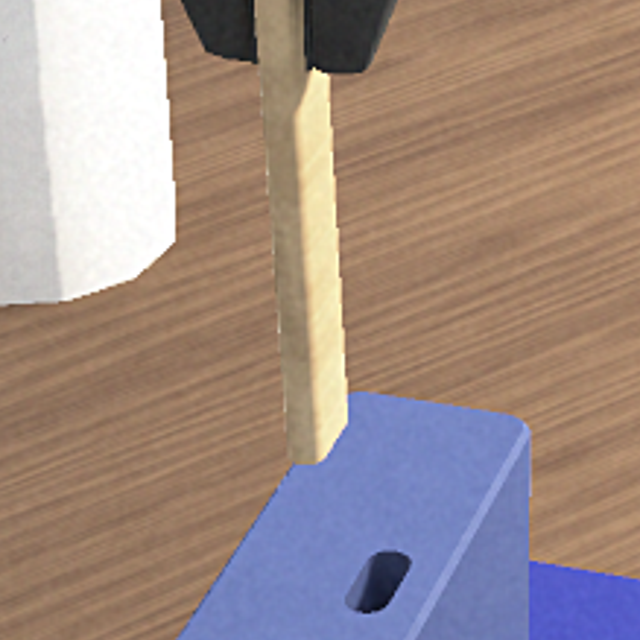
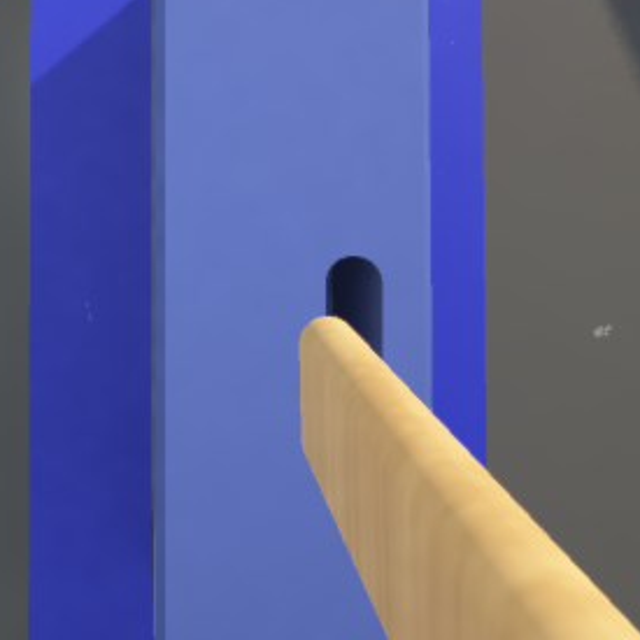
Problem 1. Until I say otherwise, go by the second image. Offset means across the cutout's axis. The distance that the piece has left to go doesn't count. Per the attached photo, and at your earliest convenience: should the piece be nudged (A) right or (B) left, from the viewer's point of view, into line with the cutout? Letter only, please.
A
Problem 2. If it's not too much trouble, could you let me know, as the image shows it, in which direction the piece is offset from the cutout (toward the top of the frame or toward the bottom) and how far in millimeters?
Toward the bottom of the frame, 2.2 mm
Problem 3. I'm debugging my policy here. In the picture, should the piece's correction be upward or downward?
Upward
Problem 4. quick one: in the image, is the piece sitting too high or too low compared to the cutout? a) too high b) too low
b
